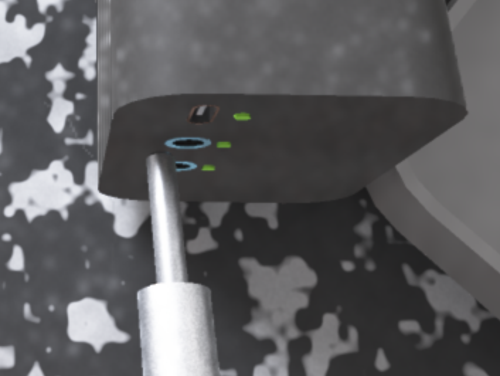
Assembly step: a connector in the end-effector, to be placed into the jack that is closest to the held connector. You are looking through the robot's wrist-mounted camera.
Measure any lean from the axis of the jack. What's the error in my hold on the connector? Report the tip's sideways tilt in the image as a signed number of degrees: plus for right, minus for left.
-3°

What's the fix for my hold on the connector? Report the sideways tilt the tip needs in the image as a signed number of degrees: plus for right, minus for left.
3°

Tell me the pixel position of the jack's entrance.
(188, 142)

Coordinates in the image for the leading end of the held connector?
(160, 154)

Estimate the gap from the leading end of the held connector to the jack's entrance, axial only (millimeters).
2.3

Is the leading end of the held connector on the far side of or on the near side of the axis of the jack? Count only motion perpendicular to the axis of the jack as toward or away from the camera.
Near side

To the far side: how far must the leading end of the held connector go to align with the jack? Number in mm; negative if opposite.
3.2

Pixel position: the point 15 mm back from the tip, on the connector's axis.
(171, 267)

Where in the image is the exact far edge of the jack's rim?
(188, 146)

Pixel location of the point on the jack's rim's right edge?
(204, 142)

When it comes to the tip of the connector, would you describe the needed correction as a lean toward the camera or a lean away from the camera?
Toward

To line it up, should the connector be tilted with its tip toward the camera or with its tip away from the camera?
Tilt it 9° with its tip toward the camera.

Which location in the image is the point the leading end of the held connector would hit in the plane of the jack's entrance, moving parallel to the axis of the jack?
(159, 137)
